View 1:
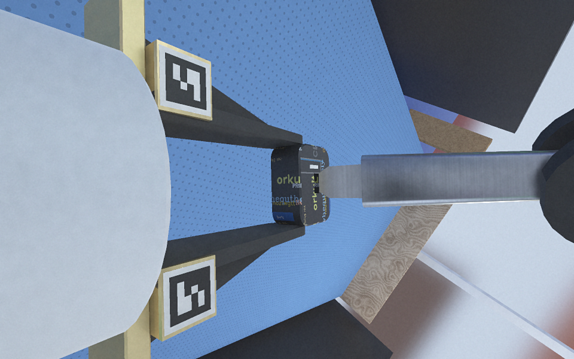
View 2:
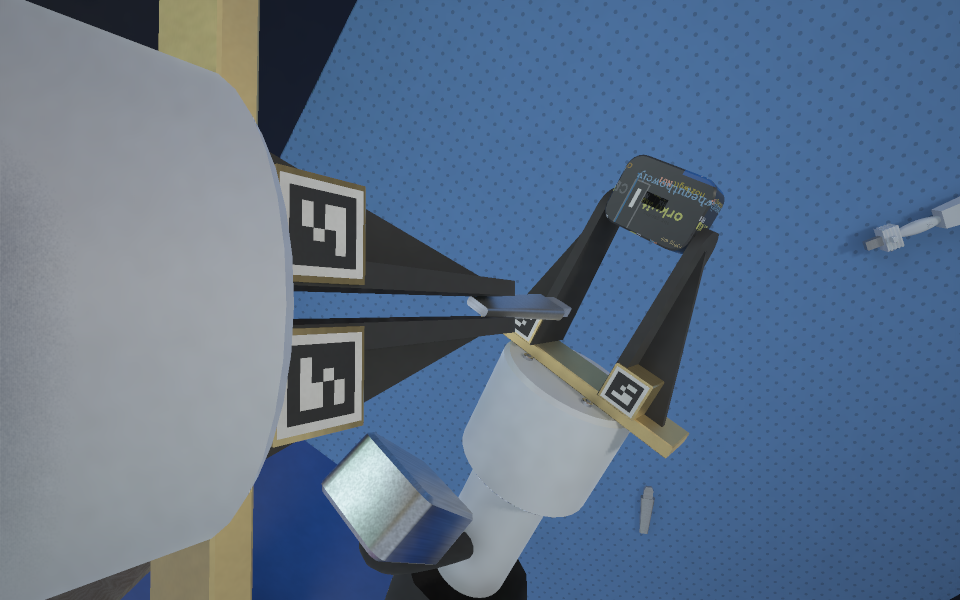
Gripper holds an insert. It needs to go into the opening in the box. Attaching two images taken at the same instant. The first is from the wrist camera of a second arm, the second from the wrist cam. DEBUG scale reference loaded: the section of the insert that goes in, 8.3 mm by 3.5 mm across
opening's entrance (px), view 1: [316, 183]
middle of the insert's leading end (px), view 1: [320, 182]
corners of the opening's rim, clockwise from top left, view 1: [313, 173], [318, 173], [319, 193], [314, 193]
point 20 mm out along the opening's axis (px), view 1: [357, 182]
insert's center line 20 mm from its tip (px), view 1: [397, 180]
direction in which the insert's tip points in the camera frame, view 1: [-0.82, 0.03, 0.58]
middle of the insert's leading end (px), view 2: [564, 306]
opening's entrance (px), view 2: [654, 201]
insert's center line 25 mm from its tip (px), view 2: [529, 306]
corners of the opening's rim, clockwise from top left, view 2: [647, 191], [668, 200], [662, 211], [641, 202]
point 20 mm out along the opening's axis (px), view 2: [637, 190]
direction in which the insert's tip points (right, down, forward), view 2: [0.62, 0.01, 0.79]
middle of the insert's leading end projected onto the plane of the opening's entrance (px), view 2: [595, 307]
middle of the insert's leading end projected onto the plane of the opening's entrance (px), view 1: [246, 184]
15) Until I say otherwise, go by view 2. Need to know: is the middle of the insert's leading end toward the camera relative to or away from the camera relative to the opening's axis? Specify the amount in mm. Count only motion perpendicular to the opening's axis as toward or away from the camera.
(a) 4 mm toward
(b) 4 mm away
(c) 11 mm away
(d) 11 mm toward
c
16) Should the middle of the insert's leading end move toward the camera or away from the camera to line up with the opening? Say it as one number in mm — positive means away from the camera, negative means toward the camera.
-11
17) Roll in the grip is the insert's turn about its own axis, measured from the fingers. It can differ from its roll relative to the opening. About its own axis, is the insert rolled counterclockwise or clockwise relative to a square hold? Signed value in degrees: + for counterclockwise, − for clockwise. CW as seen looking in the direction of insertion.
-30.3
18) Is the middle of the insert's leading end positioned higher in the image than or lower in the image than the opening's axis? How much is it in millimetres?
lower, 47 mm
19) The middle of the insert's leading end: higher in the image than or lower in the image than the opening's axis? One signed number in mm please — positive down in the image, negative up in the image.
47
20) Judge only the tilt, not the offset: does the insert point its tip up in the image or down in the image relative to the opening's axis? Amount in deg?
0.0°
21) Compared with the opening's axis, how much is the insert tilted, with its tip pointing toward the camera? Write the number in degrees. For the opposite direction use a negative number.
0.0
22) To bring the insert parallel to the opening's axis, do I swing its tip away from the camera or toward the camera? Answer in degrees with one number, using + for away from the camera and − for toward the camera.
0.0
